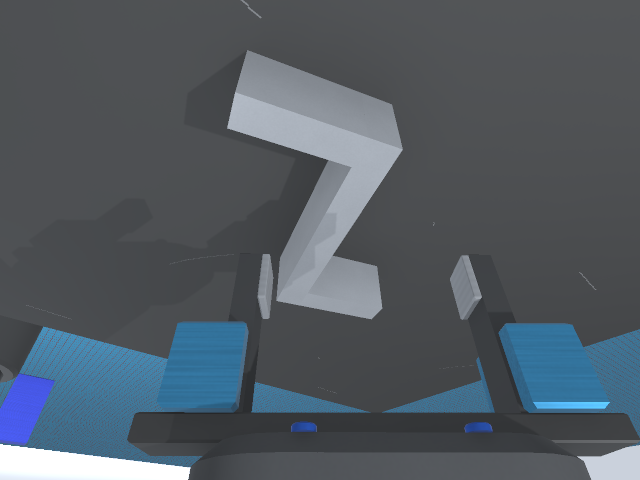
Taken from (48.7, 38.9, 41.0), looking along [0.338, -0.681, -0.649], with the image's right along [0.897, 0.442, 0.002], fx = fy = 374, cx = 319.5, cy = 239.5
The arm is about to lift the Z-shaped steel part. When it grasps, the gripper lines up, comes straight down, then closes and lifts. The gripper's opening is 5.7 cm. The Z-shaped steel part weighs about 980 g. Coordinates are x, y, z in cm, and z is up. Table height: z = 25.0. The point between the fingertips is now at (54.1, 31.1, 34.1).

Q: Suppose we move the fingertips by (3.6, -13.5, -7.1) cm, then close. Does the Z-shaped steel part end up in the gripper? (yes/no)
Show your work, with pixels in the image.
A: Open fingertips: (260, 300) and (340, 301)
Their height above the table: 2.0 cm
Way in: a finger hits the Z-shaped steel part at (350, 314).
Answer: no

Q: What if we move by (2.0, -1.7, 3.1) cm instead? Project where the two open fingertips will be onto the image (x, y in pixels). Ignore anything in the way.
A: (306, 393) and (492, 394)

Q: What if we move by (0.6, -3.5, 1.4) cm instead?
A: (249, 354) and (408, 354)
